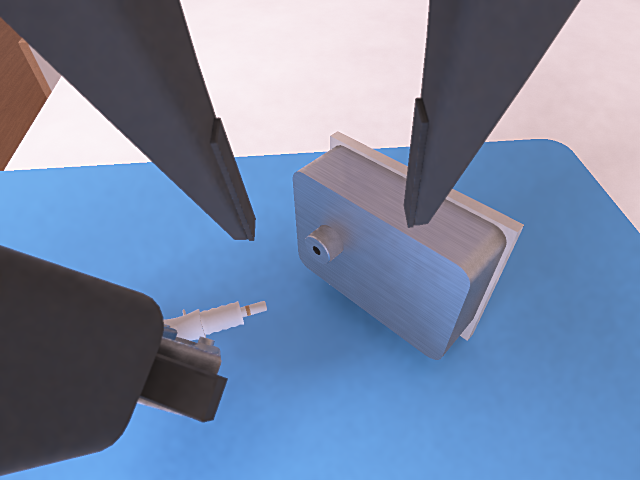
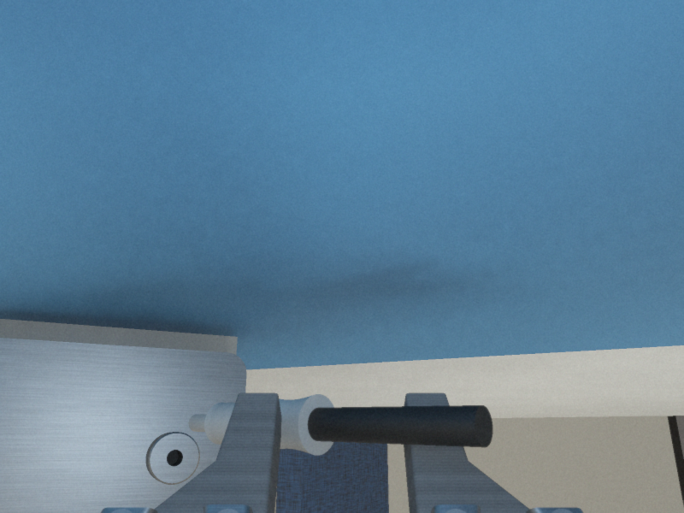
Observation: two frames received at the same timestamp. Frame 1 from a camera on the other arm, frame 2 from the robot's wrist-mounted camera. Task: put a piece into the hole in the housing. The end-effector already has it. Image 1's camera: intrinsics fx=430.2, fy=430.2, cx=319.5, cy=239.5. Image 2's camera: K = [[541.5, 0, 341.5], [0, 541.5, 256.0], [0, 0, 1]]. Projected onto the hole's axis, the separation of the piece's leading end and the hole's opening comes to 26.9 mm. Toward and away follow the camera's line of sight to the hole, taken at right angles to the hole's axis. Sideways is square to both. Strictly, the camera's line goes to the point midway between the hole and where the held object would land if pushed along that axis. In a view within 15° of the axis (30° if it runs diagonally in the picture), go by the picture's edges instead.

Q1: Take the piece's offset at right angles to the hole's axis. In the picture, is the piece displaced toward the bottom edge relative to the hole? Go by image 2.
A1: No
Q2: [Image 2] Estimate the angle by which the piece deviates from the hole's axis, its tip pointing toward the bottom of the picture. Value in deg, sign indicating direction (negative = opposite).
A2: -1.3
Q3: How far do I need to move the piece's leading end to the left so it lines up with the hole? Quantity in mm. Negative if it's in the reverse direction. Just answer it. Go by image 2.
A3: 0.3
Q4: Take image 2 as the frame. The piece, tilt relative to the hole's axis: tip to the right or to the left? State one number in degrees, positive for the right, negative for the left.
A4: -26.9
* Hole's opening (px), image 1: (316, 250)
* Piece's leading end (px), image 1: (265, 305)
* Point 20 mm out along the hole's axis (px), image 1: (278, 281)
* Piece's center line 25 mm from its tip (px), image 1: (196, 325)
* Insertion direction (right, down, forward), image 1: [0.69, -0.54, 0.49]
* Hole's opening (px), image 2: (174, 457)
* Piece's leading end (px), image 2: (195, 422)
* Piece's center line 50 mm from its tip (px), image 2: (373, 424)
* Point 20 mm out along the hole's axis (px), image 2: (186, 460)
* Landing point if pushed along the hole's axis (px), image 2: (178, 425)
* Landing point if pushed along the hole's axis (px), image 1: (316, 264)
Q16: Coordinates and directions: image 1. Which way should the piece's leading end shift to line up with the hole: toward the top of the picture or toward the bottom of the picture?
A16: Up
